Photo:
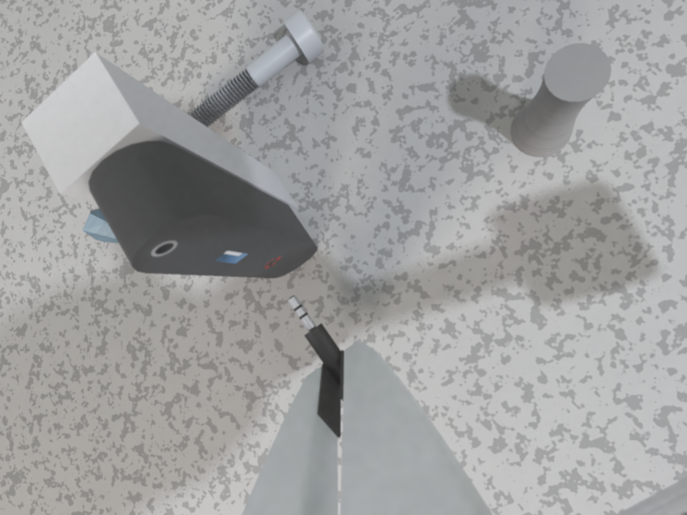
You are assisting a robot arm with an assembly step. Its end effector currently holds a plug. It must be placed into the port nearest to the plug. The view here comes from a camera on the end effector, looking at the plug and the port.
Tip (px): (290, 297)
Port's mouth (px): (273, 262)
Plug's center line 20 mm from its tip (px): (322, 343)
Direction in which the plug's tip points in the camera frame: [-0.58, -0.81, 0.10]
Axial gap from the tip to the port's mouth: 14 mm
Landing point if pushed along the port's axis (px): (271, 266)
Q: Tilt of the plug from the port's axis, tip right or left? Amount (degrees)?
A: 2° left
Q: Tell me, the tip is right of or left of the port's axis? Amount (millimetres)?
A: 1 mm left
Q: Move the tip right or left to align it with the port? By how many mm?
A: 1 mm right
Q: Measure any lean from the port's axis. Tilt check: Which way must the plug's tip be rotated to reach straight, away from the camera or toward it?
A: The tip must be rotated 5° away from the camera.
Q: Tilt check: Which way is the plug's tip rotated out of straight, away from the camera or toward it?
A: The tip is rotated 5° toward the camera.
